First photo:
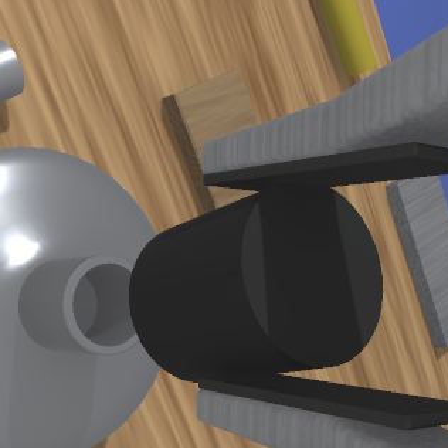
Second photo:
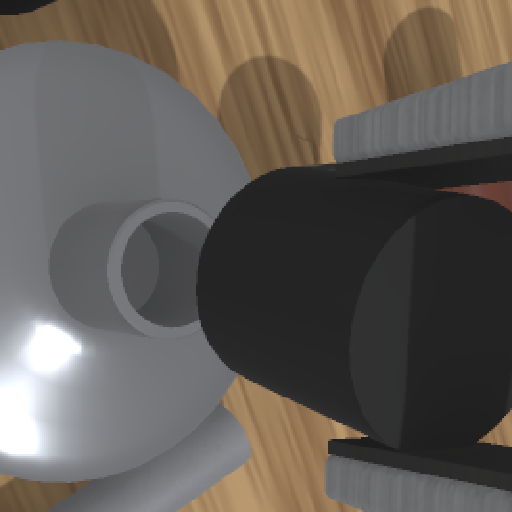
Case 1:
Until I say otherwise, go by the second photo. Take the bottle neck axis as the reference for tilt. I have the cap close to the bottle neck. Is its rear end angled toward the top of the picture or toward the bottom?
Bottom
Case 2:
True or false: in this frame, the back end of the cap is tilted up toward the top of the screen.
False
